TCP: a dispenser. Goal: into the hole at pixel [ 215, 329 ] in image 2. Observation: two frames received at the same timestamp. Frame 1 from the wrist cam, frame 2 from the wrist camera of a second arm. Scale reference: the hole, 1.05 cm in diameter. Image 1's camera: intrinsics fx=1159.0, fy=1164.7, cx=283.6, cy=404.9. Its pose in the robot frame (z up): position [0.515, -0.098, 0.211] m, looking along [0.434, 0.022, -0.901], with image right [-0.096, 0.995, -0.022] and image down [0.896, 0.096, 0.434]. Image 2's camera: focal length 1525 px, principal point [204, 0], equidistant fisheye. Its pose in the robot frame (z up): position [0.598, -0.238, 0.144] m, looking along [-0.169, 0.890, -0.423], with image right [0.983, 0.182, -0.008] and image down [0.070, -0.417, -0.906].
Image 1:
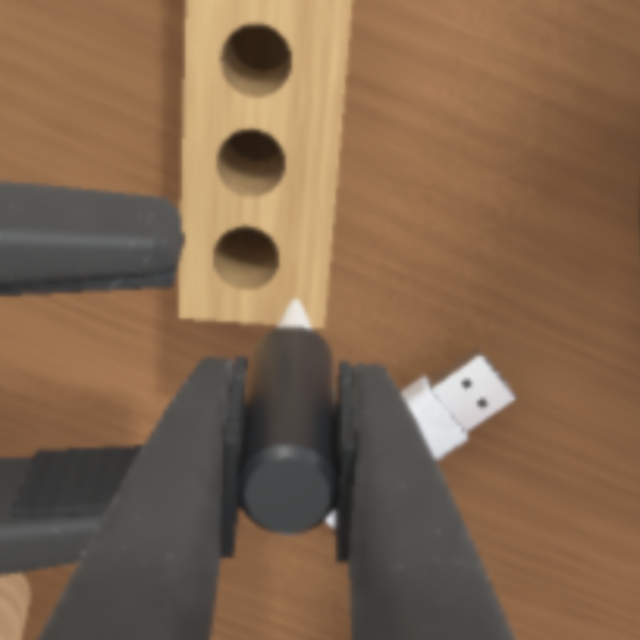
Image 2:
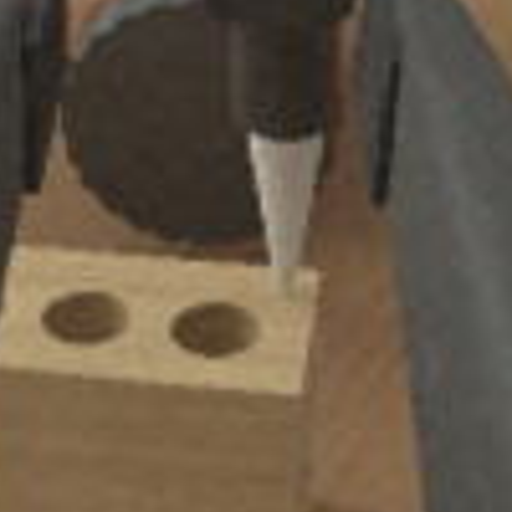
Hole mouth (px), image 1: [246, 258]
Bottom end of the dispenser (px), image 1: [295, 304]
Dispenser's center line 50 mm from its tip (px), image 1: [289, 449]
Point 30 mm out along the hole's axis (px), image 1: [234, 331]
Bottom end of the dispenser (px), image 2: [285, 291]
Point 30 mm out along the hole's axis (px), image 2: [214, 97]
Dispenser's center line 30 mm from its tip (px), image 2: [286, 64]
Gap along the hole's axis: 0.2 mm
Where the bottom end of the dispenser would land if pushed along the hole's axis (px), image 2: [285, 292]
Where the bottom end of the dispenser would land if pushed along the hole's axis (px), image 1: [295, 304]
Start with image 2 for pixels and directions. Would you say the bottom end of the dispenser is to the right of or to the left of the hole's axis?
Right
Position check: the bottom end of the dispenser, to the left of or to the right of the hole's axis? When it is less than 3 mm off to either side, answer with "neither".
Right
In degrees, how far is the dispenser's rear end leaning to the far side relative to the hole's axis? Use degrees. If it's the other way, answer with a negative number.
0
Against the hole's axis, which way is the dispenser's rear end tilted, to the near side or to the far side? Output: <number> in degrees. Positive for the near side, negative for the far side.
0
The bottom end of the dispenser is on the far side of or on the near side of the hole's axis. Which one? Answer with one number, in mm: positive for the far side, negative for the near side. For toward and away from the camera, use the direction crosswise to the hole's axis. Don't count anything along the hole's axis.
7.3
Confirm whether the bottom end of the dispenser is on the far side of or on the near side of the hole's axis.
Far side
